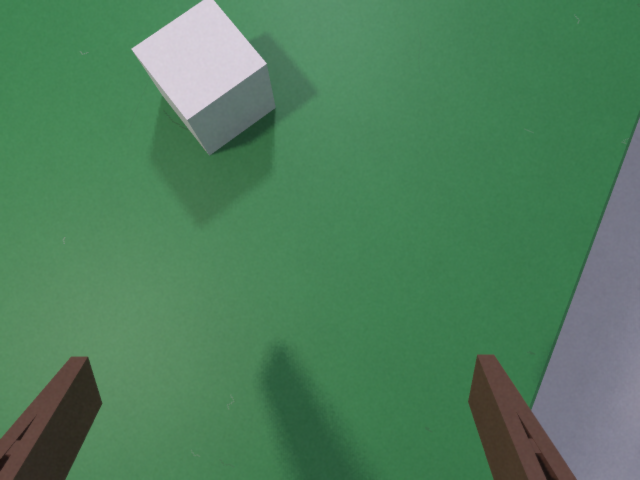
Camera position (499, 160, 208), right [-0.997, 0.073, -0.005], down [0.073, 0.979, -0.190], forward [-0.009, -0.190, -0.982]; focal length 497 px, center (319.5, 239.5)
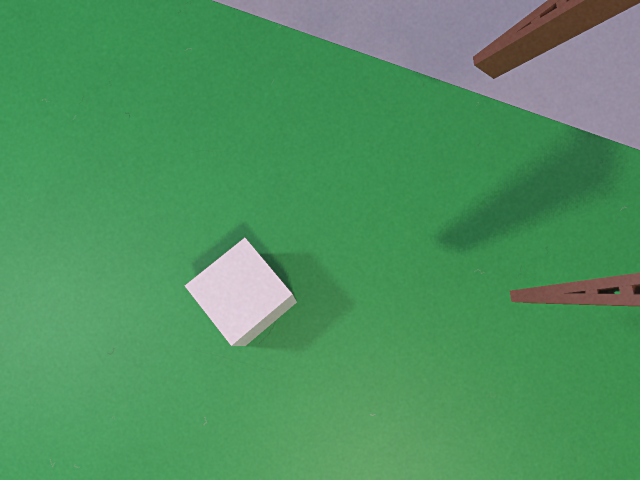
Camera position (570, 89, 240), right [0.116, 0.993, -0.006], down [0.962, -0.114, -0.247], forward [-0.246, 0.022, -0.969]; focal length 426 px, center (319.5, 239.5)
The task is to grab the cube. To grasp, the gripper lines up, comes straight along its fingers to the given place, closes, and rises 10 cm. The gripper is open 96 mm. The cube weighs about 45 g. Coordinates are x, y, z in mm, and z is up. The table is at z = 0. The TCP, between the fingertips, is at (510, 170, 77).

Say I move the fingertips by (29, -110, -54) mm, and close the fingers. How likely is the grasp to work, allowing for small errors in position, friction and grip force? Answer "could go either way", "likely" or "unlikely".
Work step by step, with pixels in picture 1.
Open fingertips: (86, 92) and (324, 90)
Their height above the table: 23 mm
Way in: clear.
The fingers overlap it by 22 mm from their tips.
Width at the pads: 47 mm
Once gripped, the pads press on it about 15° from head-on.
Weight: about 45 g
Center of mass: (209, 80)
The pads can hold that.
Answer: likely

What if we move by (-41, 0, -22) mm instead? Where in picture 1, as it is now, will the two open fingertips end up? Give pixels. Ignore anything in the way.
(264, 363) and (586, 362)

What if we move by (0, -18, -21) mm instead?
(127, 312) and (444, 311)
